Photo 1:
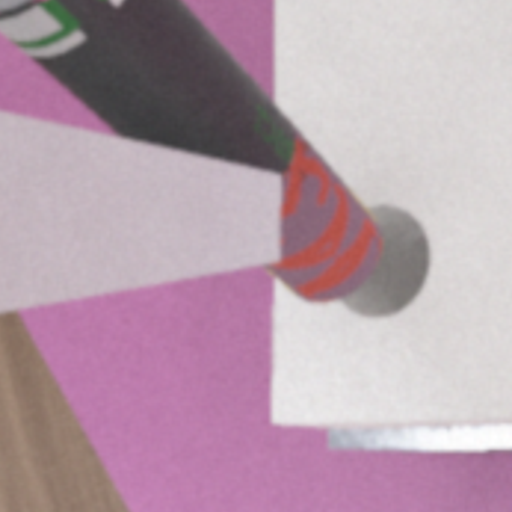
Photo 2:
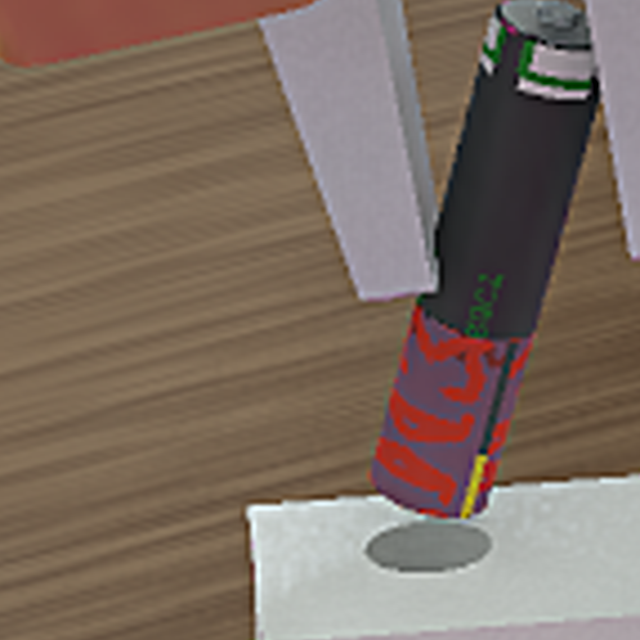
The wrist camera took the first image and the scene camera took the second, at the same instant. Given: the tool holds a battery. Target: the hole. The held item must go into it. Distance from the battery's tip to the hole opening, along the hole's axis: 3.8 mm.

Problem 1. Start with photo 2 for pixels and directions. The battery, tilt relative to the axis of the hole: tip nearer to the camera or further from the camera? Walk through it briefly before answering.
If it were straight, the battery would be seen about 67° from end-on
It's seen about 66° from end-on
Its tail end leans 67 - 66 = 1° nearer to the camera, so its tip points further from the camera
Answer: Further
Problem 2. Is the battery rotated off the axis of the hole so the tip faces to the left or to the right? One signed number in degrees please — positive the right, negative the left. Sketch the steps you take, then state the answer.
Tip at (427, 492)
30 mm back along its center line: (513, 175)
If it were straight, that would be at (408, 163)
The difference has a component of 104.3 px to the right
At about 11.92 px/mm, that's 104.3 / 11.92 = 8.8 mm
Its tail end leans asin(8.8 / 30) = 17° that way, so its tip points to the left
Answer: -17
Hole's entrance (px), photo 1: (378, 261)
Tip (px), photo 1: (332, 254)
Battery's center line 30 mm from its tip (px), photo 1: (150, 70)
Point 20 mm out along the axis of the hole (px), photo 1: (262, 218)
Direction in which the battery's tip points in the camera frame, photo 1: [0.60, 0.45, 0.66]
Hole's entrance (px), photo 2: (428, 547)
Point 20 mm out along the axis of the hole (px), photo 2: (416, 329)
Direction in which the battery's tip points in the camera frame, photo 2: [-0.21, 0.86, 0.46]
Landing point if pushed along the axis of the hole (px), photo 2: (429, 533)
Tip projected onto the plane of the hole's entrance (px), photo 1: (352, 261)
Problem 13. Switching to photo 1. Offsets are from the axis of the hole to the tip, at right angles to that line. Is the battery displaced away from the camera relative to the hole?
Yes
